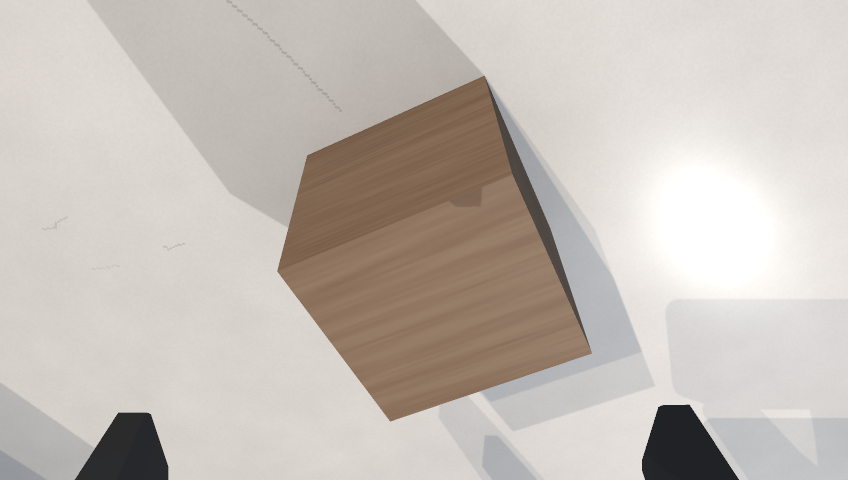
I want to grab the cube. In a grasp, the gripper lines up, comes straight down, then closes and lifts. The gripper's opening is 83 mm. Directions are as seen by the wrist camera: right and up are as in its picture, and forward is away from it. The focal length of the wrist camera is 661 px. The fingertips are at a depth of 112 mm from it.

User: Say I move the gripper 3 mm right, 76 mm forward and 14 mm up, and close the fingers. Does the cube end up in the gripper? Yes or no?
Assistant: No
